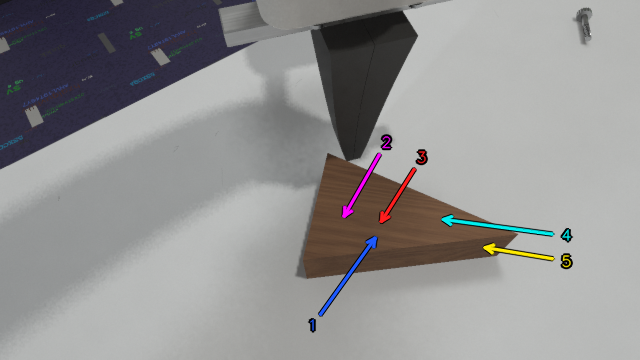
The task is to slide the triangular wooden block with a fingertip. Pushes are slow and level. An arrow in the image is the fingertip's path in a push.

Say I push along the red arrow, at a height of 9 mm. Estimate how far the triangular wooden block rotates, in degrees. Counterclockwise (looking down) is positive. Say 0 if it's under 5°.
0
